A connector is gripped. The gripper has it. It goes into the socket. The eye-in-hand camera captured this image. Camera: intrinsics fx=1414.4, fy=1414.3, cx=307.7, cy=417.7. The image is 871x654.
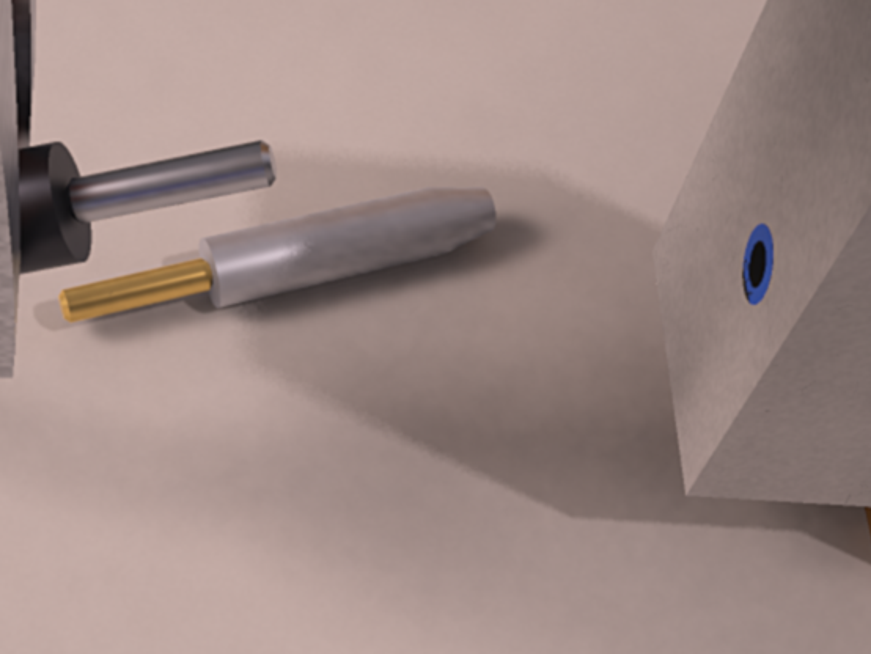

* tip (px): (273, 161)
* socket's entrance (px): (757, 264)
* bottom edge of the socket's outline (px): (755, 288)
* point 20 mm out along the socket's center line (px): (543, 249)
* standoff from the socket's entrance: 45.3 mm
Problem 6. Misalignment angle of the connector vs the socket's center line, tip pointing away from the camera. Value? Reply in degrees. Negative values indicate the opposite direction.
-10
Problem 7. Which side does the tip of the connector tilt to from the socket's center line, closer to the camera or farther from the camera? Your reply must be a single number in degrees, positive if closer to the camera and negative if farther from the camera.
10
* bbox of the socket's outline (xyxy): [748, 240, 767, 288]
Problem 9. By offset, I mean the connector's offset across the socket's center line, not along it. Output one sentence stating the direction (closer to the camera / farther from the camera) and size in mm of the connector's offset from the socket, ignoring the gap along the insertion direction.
The connector is 7.0 mm closer to the camera.
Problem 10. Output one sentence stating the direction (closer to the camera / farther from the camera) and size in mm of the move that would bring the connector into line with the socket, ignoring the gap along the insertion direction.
Move it 7.0 mm farther from the camera.
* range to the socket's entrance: 13.7 cm
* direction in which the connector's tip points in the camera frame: [0.98, -0.17, -0.15]
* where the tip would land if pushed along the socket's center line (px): (795, 200)
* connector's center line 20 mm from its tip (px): (49, 206)
